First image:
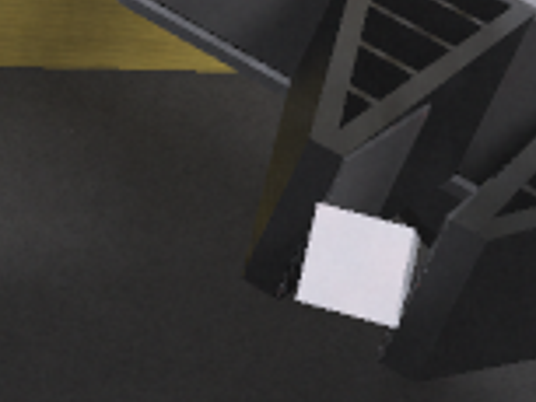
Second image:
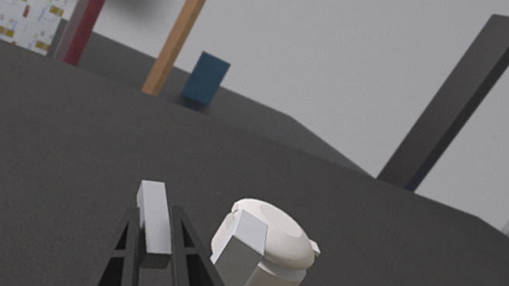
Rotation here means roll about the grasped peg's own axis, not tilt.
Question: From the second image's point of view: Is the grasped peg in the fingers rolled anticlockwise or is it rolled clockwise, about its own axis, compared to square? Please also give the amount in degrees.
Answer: 15.8° clockwise
